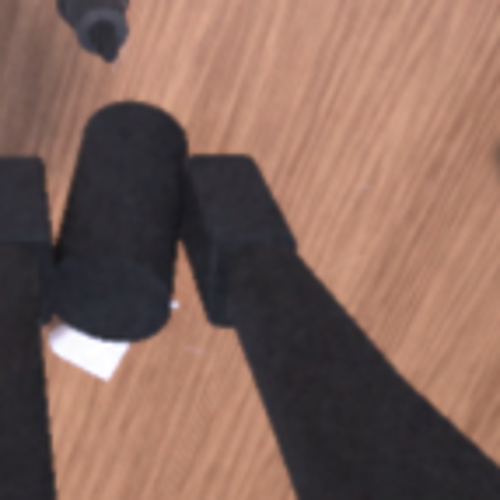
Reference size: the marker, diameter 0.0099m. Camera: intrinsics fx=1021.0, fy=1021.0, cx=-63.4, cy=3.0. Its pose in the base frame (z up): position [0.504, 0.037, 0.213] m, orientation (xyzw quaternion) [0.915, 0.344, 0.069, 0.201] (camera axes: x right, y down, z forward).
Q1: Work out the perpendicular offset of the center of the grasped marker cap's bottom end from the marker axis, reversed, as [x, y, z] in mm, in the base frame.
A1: [0.1, 0.1, 0.0]
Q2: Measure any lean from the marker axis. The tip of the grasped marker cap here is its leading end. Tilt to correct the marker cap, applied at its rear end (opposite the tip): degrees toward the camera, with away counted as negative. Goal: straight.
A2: 2°
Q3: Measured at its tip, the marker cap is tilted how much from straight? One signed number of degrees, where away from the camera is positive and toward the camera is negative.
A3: -2°
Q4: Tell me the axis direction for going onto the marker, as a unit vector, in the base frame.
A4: [0.00, 0.00, -1.00]
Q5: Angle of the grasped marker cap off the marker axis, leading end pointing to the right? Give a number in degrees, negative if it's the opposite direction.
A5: +16
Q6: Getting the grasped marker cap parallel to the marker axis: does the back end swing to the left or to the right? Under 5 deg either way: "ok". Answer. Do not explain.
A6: right
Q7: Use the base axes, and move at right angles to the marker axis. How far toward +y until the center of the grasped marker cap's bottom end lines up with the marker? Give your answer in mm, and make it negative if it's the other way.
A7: 0
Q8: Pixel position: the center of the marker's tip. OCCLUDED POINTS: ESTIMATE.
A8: (109, 54)
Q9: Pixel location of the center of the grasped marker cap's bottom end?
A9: (135, 141)
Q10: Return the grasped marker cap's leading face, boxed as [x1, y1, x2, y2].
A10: [82, 99, 188, 182]
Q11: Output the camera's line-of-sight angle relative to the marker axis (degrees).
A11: 29 deg
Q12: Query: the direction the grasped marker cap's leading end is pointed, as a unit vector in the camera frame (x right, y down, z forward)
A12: [0.27, -0.51, 0.81]
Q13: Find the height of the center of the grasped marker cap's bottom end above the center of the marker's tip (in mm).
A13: 26 mm
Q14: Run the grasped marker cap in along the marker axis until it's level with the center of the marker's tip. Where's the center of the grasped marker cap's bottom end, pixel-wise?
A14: (108, 54)
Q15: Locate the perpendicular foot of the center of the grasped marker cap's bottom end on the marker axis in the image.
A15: (136, 141)
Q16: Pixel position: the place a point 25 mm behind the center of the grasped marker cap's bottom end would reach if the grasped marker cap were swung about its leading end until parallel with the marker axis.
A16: (170, 257)
